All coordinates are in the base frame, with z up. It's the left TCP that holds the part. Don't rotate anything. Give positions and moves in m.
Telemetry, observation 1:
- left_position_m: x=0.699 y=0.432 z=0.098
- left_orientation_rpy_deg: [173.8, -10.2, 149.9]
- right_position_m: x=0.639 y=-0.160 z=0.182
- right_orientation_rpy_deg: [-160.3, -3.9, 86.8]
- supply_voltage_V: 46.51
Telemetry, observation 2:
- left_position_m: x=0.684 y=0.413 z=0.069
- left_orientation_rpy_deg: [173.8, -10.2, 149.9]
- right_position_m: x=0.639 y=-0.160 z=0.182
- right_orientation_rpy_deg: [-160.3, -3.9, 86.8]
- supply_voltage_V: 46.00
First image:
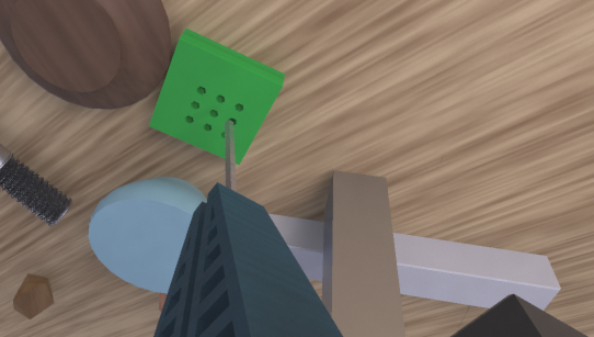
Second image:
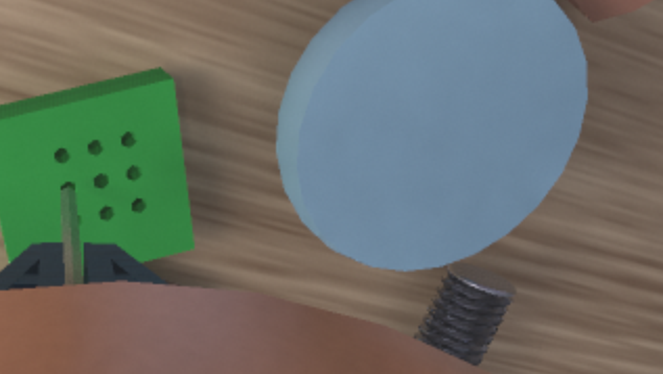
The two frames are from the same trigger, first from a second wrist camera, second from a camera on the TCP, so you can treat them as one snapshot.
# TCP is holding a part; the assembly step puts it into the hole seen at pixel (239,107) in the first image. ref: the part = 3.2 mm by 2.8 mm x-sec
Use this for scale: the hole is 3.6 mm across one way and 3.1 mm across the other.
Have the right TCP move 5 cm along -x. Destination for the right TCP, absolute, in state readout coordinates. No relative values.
x=0.589 y=-0.160 z=0.182

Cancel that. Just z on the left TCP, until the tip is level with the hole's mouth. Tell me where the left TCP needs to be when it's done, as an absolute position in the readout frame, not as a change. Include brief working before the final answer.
Now at x=0.684 y=0.413 z=0.069
Move by x=0.000 y=0.000 z=-0.015
x: 0.684 + 0.000 = 0.684
y: 0.413 + 0.000 = 0.413
z: 0.069 - 0.015 = 0.054
Answer: x=0.684 y=0.413 z=0.054
